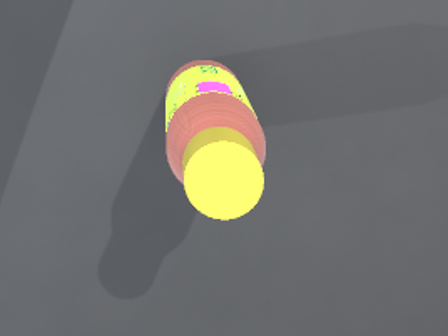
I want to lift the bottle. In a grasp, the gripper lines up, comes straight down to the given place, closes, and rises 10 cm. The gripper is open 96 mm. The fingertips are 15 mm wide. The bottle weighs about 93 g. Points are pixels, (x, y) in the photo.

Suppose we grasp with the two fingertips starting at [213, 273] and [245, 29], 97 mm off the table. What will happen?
It's held firmly, and lifts cleanly.
